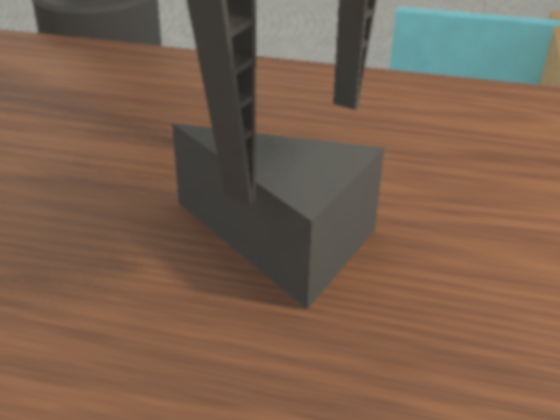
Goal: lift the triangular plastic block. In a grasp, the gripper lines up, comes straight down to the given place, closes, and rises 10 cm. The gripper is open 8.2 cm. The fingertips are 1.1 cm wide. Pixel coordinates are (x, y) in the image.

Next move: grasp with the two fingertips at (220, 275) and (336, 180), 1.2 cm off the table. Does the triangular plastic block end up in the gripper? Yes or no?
Yes
